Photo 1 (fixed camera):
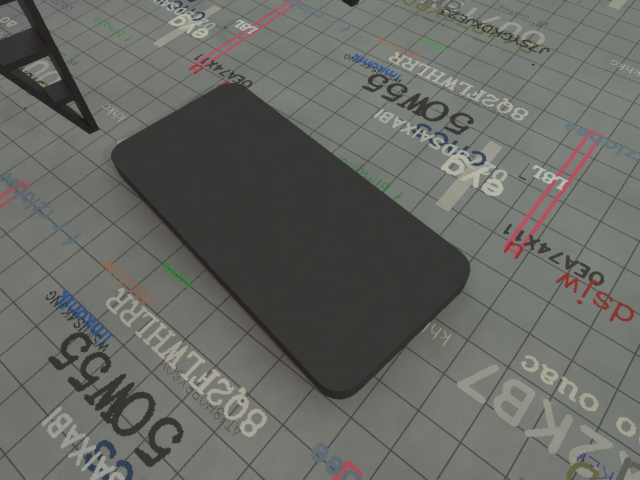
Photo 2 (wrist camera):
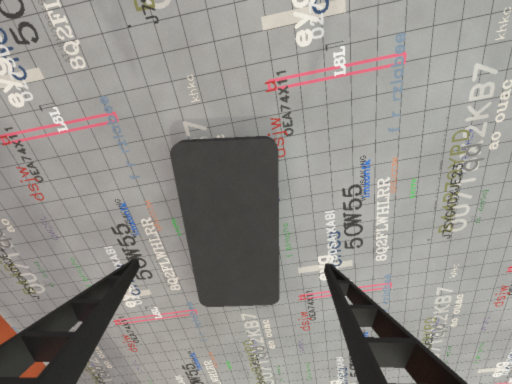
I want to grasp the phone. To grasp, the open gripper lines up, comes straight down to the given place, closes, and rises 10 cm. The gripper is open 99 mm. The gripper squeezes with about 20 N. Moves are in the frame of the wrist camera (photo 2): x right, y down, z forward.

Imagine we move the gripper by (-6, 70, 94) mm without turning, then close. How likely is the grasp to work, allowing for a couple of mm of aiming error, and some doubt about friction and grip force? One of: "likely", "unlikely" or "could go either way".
unlikely

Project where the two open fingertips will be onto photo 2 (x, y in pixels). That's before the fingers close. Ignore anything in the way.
(183, 307) and (289, 309)

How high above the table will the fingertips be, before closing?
6 mm

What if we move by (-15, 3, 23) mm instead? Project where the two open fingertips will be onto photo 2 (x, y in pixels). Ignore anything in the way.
(133, 257) and (290, 260)

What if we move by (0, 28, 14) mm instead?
(150, 304) and (317, 307)

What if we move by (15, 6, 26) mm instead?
(183, 259) and (336, 263)

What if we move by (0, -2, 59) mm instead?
(176, 237) and (302, 240)

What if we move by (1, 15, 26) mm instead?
(161, 274) and (314, 277)

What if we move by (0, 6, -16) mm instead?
(122, 286) and (334, 291)

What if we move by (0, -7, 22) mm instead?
(156, 240) and (314, 244)

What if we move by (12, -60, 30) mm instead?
(179, 158) and (329, 162)
